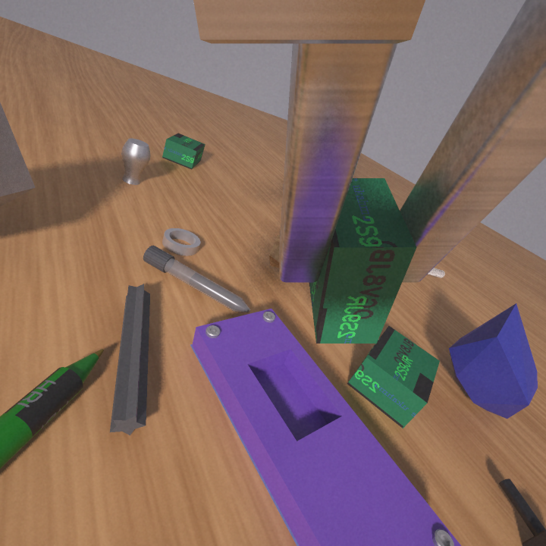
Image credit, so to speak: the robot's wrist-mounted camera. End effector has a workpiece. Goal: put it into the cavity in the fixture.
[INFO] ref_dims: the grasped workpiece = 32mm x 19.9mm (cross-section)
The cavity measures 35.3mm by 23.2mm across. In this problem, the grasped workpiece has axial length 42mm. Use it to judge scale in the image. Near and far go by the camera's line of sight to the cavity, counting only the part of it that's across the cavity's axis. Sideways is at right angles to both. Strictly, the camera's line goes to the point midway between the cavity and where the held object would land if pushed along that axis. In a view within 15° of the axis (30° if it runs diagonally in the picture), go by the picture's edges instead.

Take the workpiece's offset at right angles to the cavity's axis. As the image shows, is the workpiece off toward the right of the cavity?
Yes
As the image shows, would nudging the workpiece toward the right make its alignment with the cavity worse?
Yes
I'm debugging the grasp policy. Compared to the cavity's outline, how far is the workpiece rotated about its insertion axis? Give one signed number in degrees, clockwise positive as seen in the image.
32°
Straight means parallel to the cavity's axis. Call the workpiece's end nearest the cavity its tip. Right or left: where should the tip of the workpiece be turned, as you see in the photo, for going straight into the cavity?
left
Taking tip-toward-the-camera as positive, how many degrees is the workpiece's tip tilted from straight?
-16 degrees
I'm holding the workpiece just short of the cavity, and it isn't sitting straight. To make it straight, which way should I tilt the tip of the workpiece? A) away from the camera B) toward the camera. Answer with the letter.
B
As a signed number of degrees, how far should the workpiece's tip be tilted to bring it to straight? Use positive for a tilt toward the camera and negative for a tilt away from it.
+16°
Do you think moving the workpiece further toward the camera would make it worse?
No
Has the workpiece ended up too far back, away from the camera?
Yes
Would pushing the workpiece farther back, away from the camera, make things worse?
Yes
